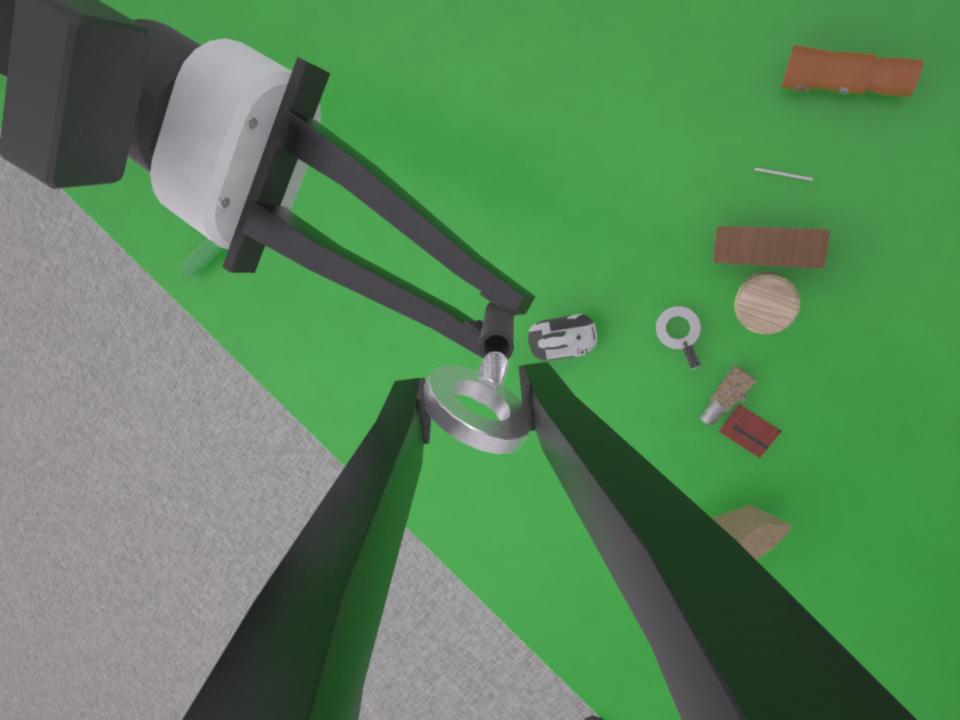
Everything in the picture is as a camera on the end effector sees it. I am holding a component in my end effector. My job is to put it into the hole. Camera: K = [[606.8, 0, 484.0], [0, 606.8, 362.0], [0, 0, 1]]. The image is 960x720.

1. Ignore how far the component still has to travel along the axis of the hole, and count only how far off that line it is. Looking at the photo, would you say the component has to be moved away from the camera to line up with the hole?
No

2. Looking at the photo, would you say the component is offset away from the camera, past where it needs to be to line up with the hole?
Yes

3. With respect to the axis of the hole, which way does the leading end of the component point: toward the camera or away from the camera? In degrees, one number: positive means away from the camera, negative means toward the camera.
-3

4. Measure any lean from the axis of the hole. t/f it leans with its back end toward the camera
false

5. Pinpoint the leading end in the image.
[495, 363]

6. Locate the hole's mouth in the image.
[496, 347]

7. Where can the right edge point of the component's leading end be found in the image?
[508, 365]

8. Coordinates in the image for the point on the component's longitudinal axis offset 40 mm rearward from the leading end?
[470, 424]

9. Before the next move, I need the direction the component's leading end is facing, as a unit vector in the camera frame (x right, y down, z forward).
[0.17, -0.37, 0.91]

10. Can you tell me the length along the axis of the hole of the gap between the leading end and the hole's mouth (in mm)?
10.3 mm

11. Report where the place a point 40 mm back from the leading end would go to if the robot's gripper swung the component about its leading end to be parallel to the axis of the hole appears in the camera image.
[491, 418]

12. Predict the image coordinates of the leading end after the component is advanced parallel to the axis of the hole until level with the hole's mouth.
[496, 352]
